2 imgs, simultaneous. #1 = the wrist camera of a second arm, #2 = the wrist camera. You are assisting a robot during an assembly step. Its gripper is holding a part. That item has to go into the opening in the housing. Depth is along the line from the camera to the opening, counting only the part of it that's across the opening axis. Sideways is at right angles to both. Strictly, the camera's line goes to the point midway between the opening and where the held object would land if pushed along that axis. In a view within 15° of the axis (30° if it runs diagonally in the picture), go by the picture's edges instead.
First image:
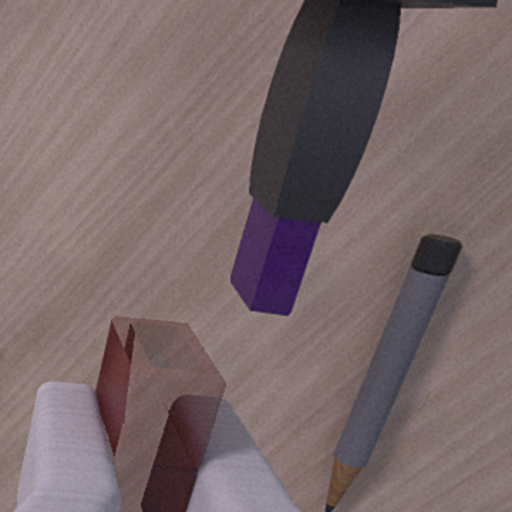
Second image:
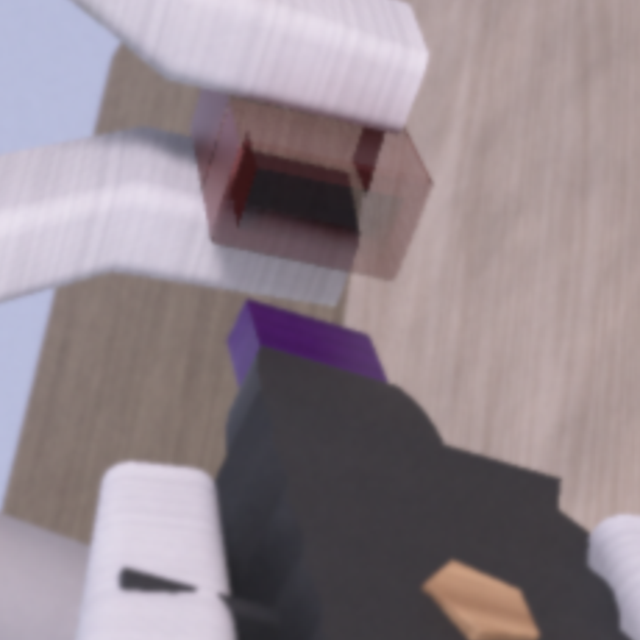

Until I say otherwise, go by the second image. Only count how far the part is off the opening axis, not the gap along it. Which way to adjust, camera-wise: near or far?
Near.
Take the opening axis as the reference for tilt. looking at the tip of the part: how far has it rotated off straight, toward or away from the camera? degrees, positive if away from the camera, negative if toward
-2°
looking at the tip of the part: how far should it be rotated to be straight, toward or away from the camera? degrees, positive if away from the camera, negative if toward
+2°
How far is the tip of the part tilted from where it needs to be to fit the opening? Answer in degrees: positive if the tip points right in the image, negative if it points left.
-2°
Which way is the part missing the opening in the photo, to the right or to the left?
It's missing it to the left.
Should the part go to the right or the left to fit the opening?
It should go to the right.
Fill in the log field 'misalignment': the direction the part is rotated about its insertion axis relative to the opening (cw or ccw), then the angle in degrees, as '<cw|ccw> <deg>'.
cw 6
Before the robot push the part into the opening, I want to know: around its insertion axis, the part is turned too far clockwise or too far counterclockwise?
Too far clockwise
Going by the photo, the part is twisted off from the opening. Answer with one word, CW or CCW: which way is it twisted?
CW
